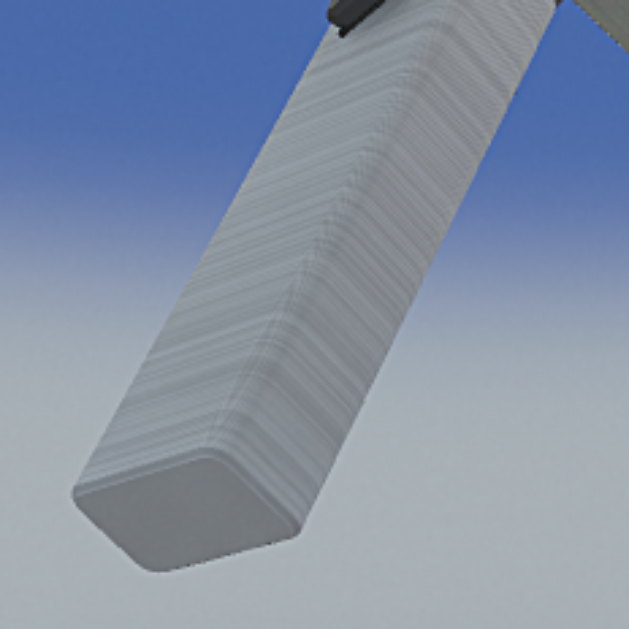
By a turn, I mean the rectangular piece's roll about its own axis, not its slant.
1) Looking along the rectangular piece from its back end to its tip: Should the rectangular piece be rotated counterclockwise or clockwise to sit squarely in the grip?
Clockwise
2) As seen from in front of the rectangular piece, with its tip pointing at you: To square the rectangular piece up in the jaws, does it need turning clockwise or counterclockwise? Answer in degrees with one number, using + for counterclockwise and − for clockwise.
7
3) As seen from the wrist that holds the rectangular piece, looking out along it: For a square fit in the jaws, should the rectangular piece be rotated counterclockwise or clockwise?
Clockwise
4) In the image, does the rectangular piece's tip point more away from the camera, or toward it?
Toward
